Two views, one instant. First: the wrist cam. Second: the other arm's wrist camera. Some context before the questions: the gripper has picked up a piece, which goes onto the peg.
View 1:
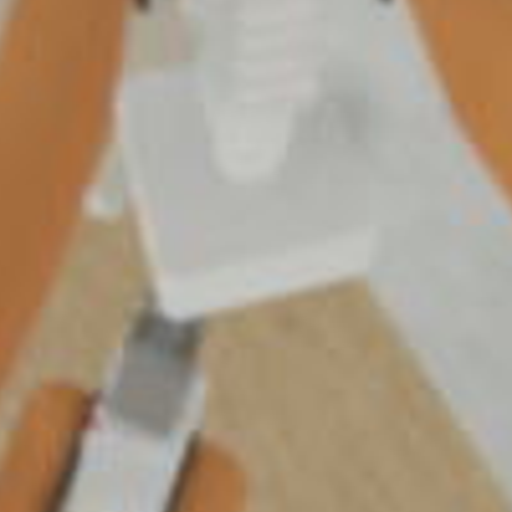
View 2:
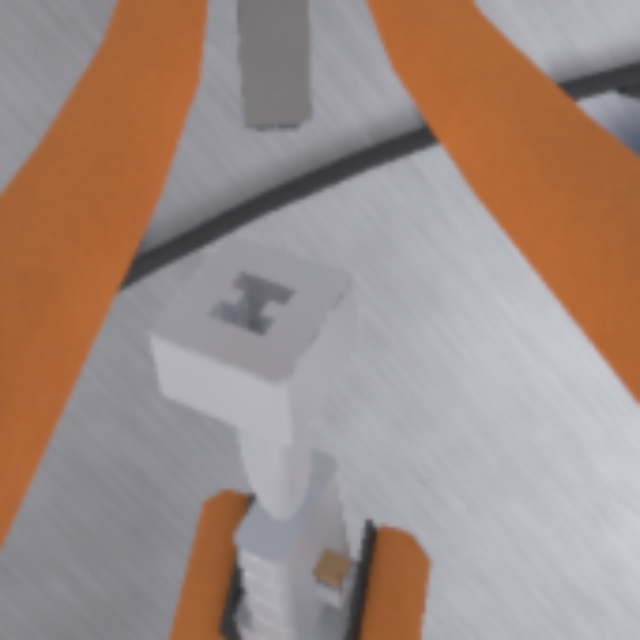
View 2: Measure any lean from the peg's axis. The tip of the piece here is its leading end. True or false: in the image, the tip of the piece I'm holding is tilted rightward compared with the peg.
False
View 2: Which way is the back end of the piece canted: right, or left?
It's canted right.
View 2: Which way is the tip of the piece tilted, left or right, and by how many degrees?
Left, 6 degrees
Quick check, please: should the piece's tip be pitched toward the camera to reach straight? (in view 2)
Yes
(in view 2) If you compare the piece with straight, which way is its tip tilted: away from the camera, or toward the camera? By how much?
Away from the camera, 2 degrees
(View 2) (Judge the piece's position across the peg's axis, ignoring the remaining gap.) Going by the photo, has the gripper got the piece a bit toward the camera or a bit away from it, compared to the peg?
A bit away from the camera, 2.1 mm.
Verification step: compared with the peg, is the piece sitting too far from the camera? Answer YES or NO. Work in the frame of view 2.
YES
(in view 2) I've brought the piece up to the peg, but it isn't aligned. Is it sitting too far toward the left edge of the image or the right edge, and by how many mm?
The left edge, 3.5 mm
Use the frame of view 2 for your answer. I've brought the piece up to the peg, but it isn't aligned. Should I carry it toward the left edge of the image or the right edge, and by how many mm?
The right edge, 3.5 mm
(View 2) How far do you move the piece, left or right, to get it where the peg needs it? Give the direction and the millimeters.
3.5 mm right
